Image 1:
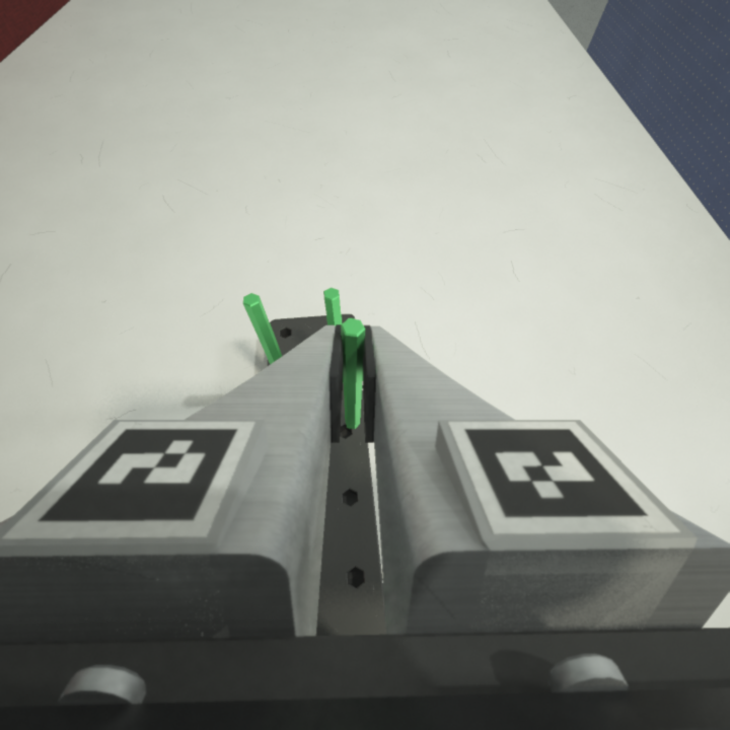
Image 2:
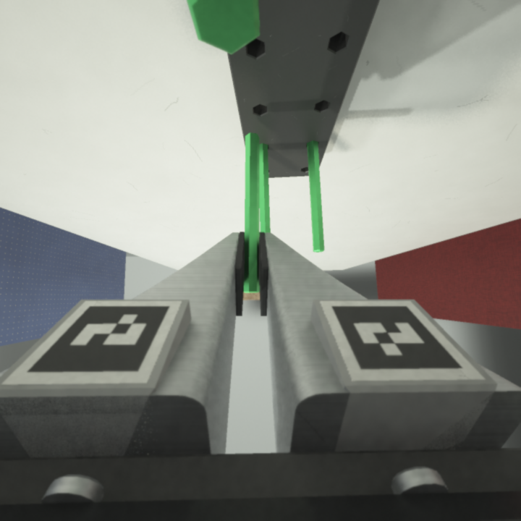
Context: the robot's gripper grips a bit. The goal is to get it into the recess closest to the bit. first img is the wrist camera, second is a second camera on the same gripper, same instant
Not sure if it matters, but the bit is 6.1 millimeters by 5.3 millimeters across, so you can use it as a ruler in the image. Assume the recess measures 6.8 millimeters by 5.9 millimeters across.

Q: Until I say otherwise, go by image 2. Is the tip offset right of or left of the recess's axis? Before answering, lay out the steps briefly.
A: Tip at (252, 136), recess at (260, 110)
Gap along the axis ≈ 12.9 mm
Pushed straight in, it lands at (251, 108)
Its miss has a component of 8.4 px left
Scale that way ≈ 2.31 px/mm
Offset = 8.4 / 2.31 = 3.6 mm
=> Left
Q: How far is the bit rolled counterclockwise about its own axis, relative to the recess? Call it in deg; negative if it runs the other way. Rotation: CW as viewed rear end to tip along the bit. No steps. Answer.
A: 15
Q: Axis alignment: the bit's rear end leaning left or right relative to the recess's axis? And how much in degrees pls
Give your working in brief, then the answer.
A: Tip at (252, 136)
50 mm back along its center line: (251, 252)
If it were straight, that would be at (255, 252)
The difference has a component of 3.5 px left
At about 2.52 px/mm, that's 3.5 / 2.52 = 1.4 mm
Its rear end leans asin(1.4 / 50) = 2° that way, so its tip points right
=> Left, 2 deg
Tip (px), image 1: (352, 422)
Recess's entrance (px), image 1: (344, 431)
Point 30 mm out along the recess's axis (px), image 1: (341, 403)
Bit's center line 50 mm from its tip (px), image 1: (352, 359)
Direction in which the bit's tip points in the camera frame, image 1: [-0.03, 0.50, 0.86]
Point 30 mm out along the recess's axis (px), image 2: (262, 175)
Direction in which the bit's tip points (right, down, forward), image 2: [0.00, -0.99, 0.14]
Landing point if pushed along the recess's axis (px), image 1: (353, 433)
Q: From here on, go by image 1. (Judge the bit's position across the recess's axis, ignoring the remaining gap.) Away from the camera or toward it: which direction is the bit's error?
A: Toward the camera.
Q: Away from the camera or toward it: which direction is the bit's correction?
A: Away from the camera.
